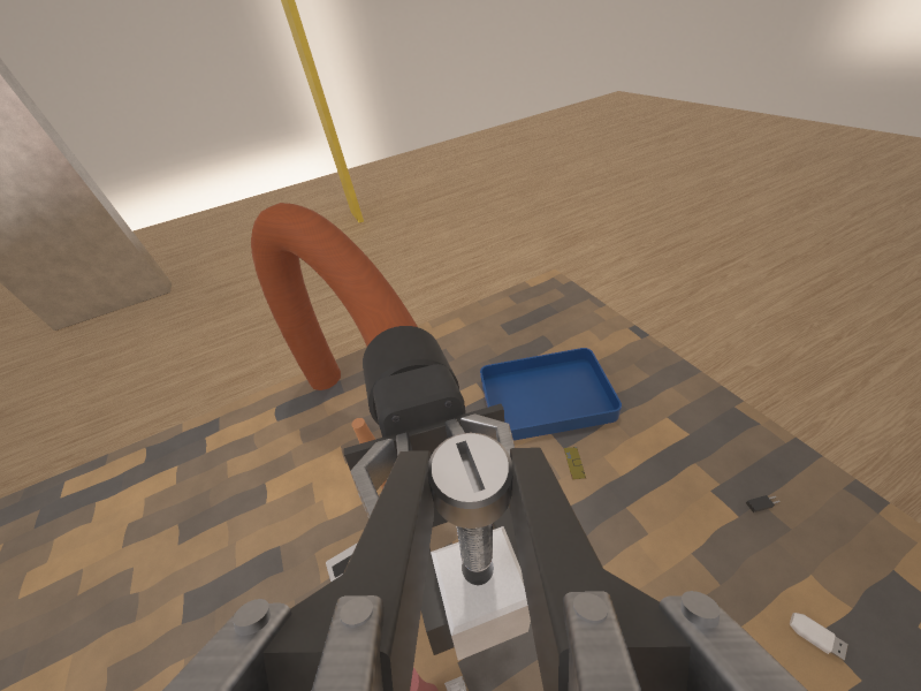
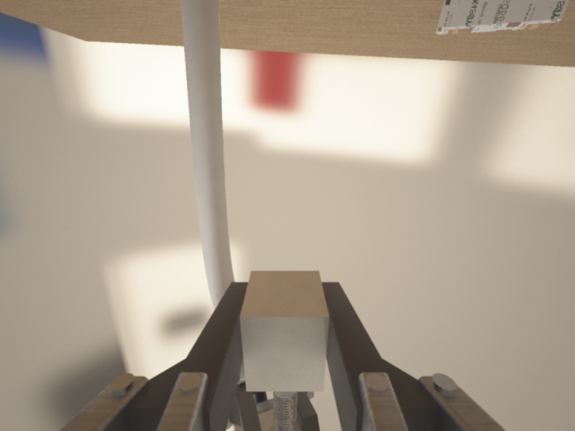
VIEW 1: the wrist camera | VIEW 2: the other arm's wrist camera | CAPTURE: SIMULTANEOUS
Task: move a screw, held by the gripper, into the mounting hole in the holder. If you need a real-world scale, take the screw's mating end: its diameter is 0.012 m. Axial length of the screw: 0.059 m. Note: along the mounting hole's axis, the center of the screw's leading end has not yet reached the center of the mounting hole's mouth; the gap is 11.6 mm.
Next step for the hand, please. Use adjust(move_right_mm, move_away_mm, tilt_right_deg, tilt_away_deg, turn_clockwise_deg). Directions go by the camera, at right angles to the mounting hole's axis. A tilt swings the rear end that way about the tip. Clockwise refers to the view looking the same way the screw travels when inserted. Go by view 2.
adjust(-0.1, 0.1, 0, 0, 0)
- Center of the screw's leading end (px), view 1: (476, 555)
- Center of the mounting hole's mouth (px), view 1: (477, 567)
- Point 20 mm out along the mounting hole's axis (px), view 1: (476, 545)
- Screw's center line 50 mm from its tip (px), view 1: (471, 483)
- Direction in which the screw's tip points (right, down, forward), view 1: [0.06, 0.75, 0.66]
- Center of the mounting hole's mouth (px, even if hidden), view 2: (285, 366)
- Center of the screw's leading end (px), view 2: (285, 384)
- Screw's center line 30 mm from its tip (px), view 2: (285, 423)
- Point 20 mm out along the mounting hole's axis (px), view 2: (285, 395)
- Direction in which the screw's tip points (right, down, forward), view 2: [0.00, -0.93, -0.36]
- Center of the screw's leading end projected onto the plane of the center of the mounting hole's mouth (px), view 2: (285, 367)
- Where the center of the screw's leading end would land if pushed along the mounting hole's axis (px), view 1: (477, 567)
